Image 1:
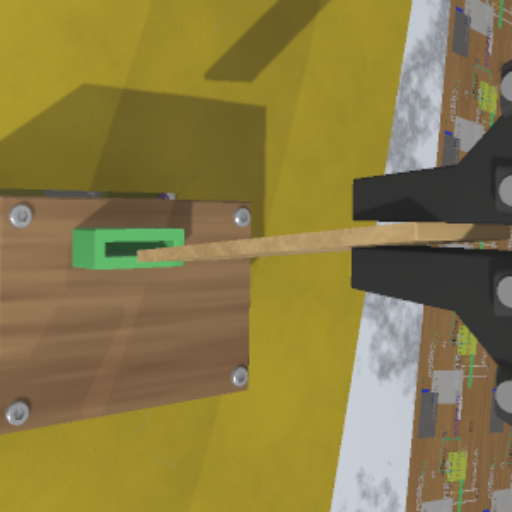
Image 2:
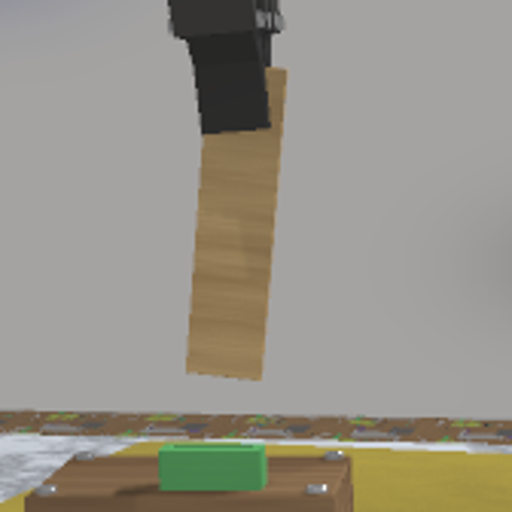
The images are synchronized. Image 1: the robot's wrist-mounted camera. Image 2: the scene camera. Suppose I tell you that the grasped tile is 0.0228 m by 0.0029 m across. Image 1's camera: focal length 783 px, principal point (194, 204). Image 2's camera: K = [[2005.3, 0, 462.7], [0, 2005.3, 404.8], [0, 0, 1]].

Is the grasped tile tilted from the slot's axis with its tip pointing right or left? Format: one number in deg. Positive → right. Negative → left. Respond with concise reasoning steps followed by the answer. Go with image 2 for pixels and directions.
Tip at (223, 375)
50 mm back along its center line: (236, 211)
If it were straight, that would be at (219, 208)
The difference has a component of 17.4 px right
At about 3.42 px/mm, that's 17.4 / 3.42 = 5.1 mm
Its rear end leans asin(5.1 / 50) = 6° that way, so its tip points left
Final answer: -6

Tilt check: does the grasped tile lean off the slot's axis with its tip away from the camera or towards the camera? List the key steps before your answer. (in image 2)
If it were straight, the grasped tile would be seen about 82° from end-on
It's seen about 75° from end-on
Its rear end leans 82 - 75 = 7° towards the camera, so its tip points away from the camera
Final answer: Away

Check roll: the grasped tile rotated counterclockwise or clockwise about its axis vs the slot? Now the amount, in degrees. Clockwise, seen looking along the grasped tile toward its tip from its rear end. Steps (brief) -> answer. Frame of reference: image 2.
Across its tip, its midline runs from (186, 371) to (261, 380)
Matched to the slot, that would run from (186, 371) to (261, 380)
So it's rolled about 0°
Final answer: 0 degrees
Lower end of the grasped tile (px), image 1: (175, 255)
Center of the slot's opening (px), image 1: (141, 248)
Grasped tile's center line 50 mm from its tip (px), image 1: (296, 245)
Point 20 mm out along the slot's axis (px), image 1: (184, 252)
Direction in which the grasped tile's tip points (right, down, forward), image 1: [-0.52, 0.10, 0.85]
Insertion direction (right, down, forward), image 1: [-0.62, -0.01, 0.78]
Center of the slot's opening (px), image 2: (212, 447)
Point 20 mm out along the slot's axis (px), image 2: (210, 381)
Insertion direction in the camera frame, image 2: [0.01, 0.99, 0.16]
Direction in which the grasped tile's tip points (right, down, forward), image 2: [-0.11, 0.96, 0.27]
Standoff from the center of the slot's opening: 21.5 mm
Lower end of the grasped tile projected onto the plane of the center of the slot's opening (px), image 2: (225, 446)
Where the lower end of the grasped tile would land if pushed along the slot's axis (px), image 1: (129, 251)

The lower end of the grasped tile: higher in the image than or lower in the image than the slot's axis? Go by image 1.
Lower
